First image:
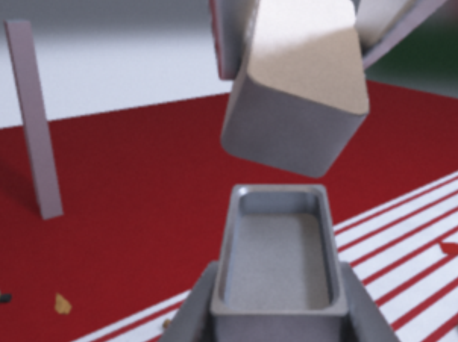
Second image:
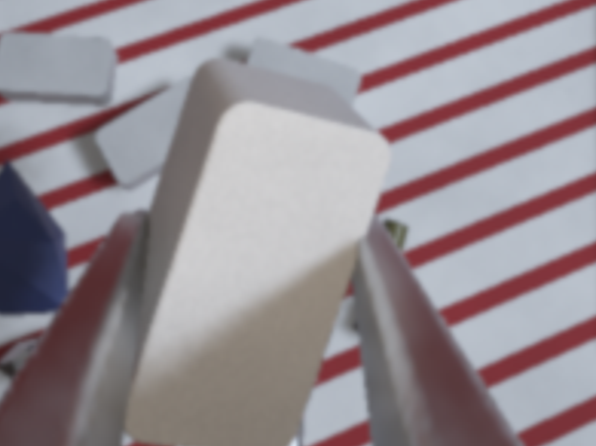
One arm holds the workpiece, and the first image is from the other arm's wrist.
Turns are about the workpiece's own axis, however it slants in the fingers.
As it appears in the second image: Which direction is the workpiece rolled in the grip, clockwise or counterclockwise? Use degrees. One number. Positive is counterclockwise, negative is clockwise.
-18

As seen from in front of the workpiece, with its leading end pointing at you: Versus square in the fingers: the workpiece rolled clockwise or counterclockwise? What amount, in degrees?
18 deg counterclockwise

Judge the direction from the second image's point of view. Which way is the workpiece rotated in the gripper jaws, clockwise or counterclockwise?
Clockwise

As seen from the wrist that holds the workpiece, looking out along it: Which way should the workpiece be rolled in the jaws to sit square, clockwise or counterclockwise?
Counterclockwise
